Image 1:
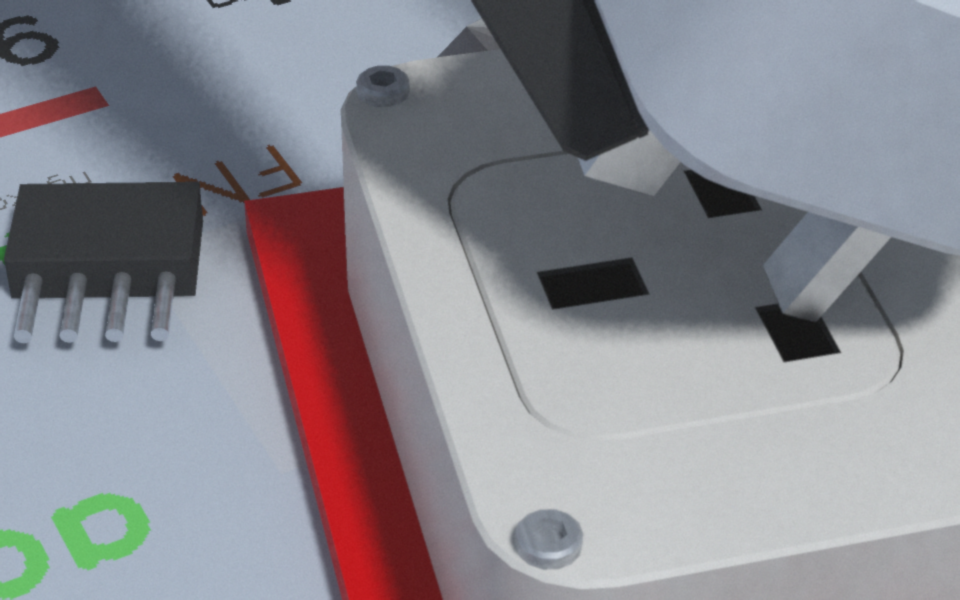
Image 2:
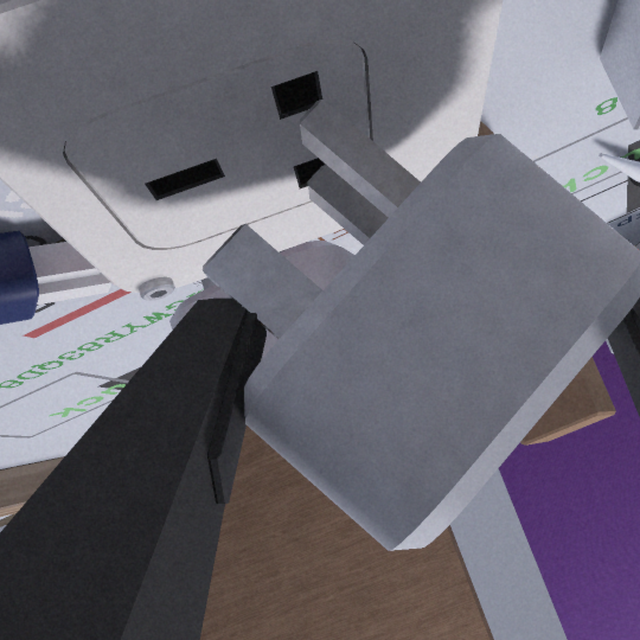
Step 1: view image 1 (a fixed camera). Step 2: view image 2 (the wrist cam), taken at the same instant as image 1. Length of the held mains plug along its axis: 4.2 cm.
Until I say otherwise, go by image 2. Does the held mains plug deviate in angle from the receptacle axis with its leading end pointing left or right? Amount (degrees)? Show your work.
Leading end at (263, 205)
30 mm back along its center line: (440, 359)
If it were straight, that would be at (343, 423)
The difference has a component of 116.1 px right
At about 8.1 px/mm, that's 116.1 / 8.1 = 14.3 mm
Its tail end leans asin(14.3 / 30) = 28° that way, so its leading end points left
=> left, 28 degrees
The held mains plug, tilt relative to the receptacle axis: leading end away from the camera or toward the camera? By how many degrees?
toward, 6 degrees
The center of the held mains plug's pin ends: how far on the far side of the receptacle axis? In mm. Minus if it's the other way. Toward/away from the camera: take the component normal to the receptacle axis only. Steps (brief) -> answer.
Image 2: leading end at (263, 205), receptacle at (239, 161)
Image 1: leading end at (674, 193), receptacle at (666, 271)
Let g be the gap along the axis, d the offset away from image 2's camera, and s the offset to the right in image 2
s ≈ 0.9 mm
In image 2 it looks 6.2 mm out along the axis: 0.89 g + 0.45 d = 6.2
In image 1 it looks 7.5 mm out along the axis: 0.77 g - 0.6 d + 0.22 s = 7.5
Solving: g = 8.0 mm, d = -2.0 mm
=> -2.0
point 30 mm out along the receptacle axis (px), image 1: (689, 12)
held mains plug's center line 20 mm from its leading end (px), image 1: (795, 41)
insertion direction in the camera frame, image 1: [-0.01, 0.75, 0.66]
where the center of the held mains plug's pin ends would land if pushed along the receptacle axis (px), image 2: (243, 152)
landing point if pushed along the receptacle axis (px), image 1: (669, 257)
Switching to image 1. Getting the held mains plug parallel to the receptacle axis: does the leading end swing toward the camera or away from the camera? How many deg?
away, 5 degrees
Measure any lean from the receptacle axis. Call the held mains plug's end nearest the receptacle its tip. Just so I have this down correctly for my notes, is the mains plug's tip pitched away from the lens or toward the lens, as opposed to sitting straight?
Toward
